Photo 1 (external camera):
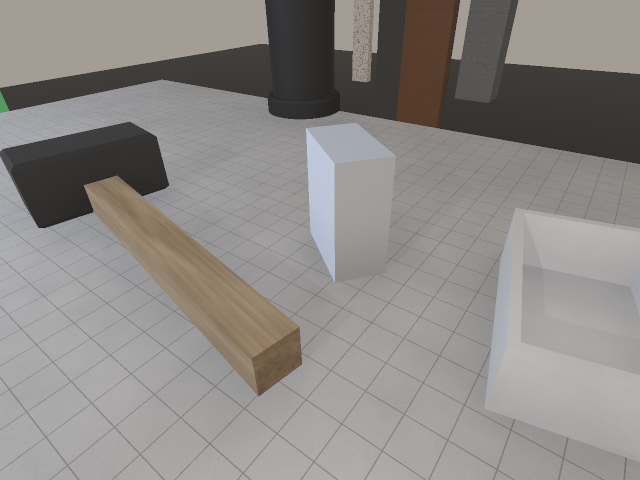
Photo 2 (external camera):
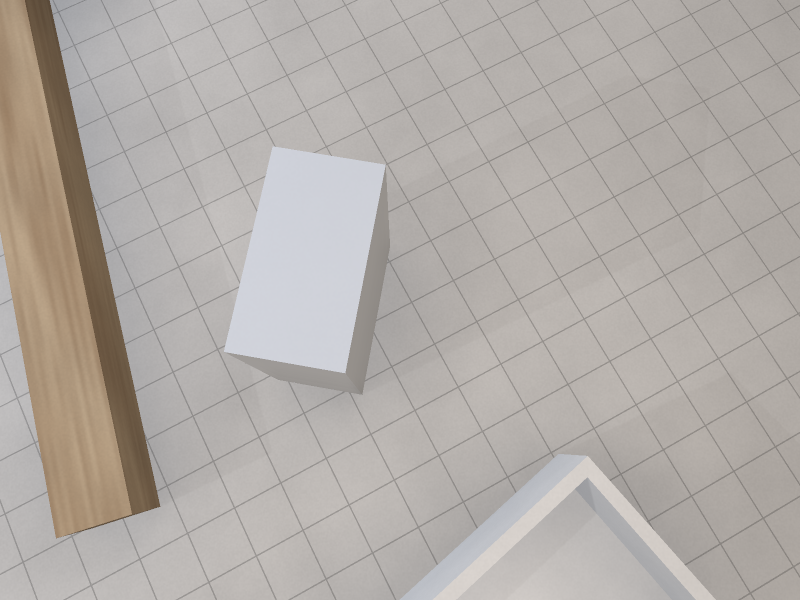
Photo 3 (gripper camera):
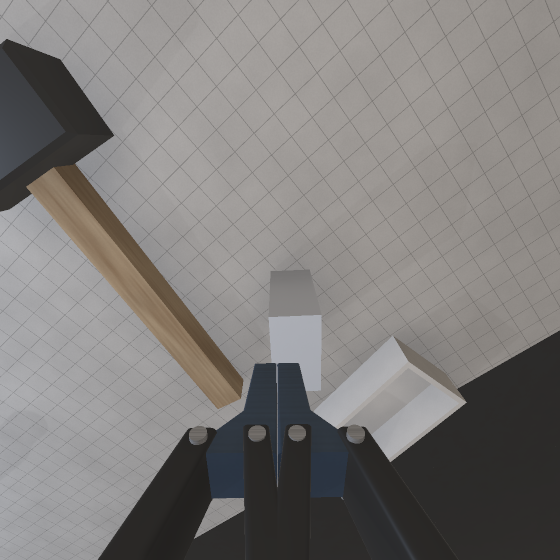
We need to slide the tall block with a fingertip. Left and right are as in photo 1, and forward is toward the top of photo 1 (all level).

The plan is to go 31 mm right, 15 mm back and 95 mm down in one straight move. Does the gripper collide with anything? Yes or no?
Yes
